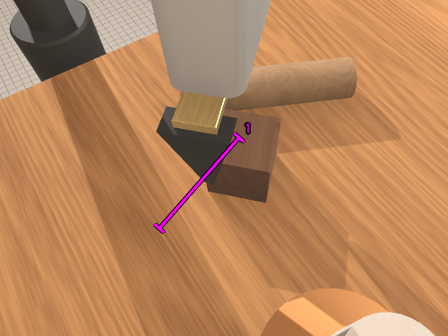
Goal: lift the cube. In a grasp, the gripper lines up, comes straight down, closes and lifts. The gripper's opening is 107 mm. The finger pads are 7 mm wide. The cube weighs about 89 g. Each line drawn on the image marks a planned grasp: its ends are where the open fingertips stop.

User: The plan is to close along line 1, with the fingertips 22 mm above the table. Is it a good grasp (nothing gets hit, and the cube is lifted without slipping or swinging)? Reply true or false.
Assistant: false
